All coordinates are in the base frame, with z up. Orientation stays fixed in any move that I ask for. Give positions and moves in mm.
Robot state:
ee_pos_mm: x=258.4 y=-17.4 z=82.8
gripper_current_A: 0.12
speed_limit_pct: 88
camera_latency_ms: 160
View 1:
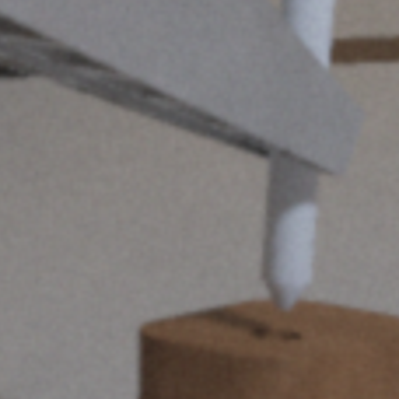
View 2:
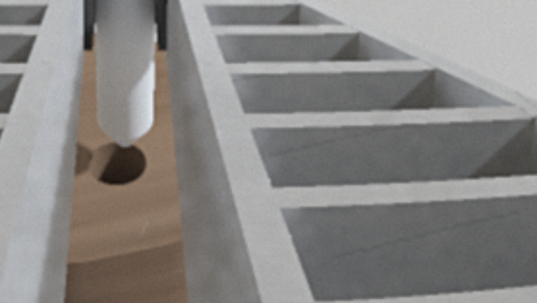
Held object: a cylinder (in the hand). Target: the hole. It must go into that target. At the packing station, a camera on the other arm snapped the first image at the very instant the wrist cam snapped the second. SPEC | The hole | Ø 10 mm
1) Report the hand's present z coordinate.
82.8 mm
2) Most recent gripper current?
0.12 A
